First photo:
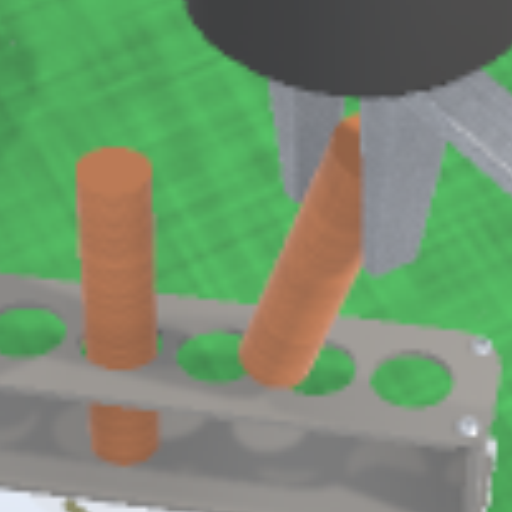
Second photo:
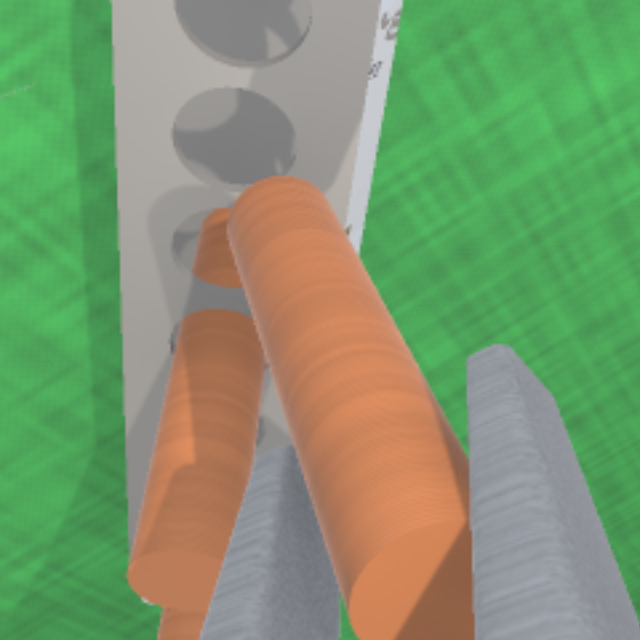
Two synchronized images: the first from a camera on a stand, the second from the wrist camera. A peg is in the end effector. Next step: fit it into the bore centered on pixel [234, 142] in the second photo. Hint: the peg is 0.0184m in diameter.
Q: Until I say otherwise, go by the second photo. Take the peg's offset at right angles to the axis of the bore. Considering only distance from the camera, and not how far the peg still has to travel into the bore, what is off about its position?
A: It is too far from the camera

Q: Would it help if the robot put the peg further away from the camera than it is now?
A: No

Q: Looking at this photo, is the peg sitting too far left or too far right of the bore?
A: It's sitting too far right.

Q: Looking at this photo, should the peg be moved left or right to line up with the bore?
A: It should be moved left.

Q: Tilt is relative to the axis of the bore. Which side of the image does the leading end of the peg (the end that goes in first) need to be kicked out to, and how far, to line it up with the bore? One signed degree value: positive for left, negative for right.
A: -12°

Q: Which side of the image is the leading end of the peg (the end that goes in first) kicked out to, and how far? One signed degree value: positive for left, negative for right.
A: 12°

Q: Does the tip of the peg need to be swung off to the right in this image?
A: Yes.

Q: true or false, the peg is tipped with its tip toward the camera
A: false

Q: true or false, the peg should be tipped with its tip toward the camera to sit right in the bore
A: true

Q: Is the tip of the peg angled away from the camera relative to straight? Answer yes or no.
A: yes
